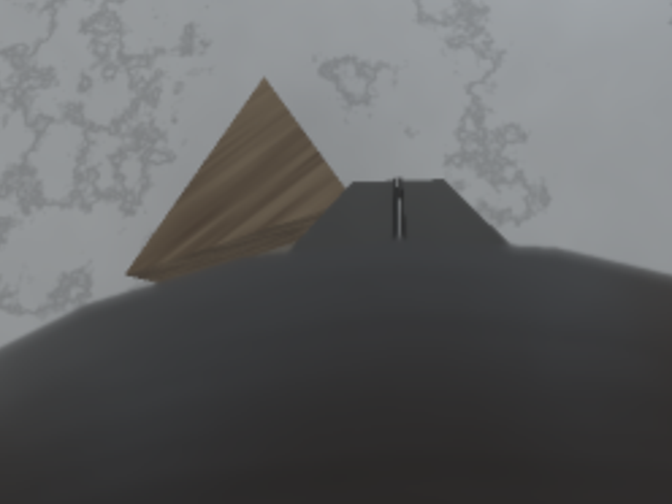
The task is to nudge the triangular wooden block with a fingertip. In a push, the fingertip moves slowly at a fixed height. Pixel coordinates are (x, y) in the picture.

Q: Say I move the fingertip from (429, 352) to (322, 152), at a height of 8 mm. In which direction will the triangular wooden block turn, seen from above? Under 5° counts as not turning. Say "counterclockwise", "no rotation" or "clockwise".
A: counterclockwise
